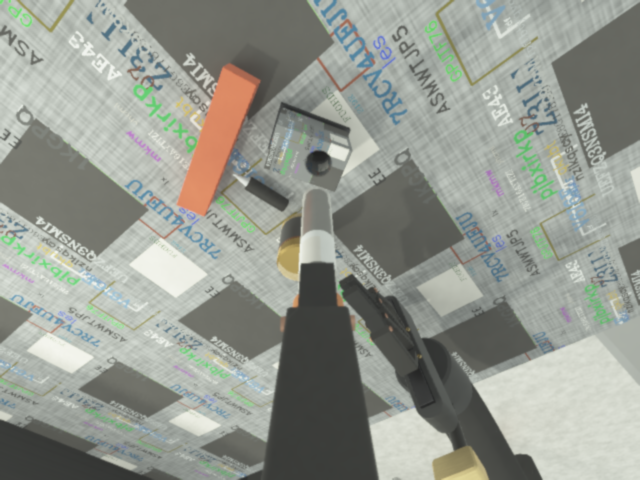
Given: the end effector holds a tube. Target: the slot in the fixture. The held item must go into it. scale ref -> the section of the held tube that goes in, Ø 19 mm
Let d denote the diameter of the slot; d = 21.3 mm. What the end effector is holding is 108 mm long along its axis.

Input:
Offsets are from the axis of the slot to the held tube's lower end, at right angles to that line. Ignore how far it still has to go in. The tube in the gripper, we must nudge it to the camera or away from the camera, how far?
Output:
To the camera, 5.8 mm.

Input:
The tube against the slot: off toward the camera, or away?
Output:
away

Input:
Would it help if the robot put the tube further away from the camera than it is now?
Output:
No

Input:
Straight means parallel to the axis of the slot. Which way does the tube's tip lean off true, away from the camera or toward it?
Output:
Toward

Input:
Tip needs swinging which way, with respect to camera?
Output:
Away from the camera.

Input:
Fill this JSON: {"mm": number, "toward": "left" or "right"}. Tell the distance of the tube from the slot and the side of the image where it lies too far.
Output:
{"mm": 2.2, "toward": "left"}

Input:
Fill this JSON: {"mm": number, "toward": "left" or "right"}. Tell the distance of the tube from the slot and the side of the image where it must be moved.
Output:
{"mm": 2.2, "toward": "right"}

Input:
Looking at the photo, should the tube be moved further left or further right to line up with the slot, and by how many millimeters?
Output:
Further right, 2.2 mm
